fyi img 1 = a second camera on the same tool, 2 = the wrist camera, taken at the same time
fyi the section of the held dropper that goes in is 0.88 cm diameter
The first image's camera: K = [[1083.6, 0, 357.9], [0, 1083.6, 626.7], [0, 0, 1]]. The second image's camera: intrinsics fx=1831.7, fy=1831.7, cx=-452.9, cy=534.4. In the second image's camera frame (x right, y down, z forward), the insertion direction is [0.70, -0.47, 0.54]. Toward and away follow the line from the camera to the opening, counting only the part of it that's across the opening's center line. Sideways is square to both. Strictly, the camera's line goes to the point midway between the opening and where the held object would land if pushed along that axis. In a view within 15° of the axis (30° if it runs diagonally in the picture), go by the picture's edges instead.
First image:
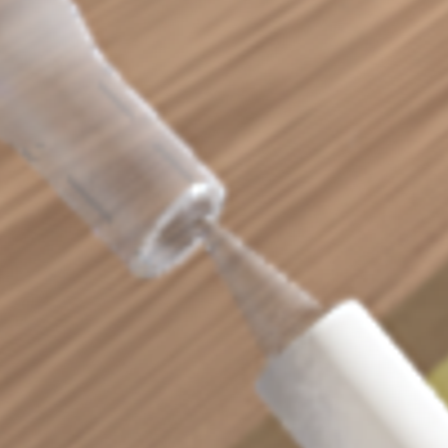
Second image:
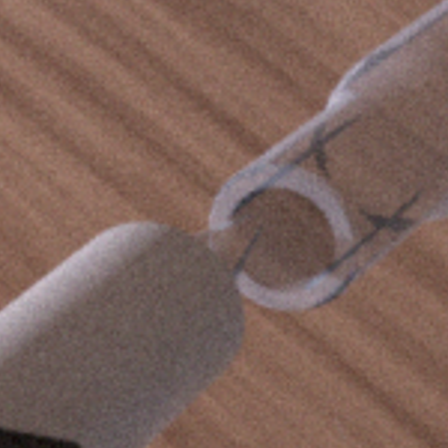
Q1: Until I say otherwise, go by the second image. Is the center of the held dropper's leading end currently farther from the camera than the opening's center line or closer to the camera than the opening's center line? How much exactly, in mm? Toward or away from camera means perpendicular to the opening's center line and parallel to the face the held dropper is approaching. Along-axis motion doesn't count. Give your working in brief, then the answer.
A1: The second image: leading end at [252, 224], opening at [280, 240]
The first image: leading end at [200, 220], opening at [180, 233]
Let g be the gap along the axis, d the offset away from the second image's camera, and s the offset downward in the second image
s ≈ -2.5 mm
In the second image it looks 0.8 mm out along the axis: 0.57 g + 0.82 d + 0.01 s = 0.8
In the first image it looks 0.5 mm out along the axis: 0.94 g - 0.28 d - 0.22 s = 0.5
Solving: g = 0.2 mm, d = 0.9 mm
Final answer: farther, 0.9 mm
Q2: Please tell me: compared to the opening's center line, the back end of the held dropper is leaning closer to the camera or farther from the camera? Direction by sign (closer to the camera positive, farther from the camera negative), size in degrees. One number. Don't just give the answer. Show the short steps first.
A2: If it were straight, the held dropper would be seen about 35° from end-on
It's seen about 32° from end-on
Its back end leans 35 - 32 = 3° closer to the camera, so its leading end points farther from the camera
Final answer: 3
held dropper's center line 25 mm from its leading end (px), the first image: [347, 398]
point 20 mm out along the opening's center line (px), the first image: [307, 368]
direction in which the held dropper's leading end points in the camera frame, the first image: [-0.64, -0.77, -0.03]
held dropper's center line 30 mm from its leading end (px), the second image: [81, 372]
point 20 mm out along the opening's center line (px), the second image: [156, 337]
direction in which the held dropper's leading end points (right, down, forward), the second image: [0.66, -0.47, 0.59]
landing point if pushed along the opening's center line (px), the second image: [253, 223]
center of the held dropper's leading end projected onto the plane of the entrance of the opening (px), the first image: [198, 218]
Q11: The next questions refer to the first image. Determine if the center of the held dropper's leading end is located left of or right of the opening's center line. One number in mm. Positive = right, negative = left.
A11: 2.5
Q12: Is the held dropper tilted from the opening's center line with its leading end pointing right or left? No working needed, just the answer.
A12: right
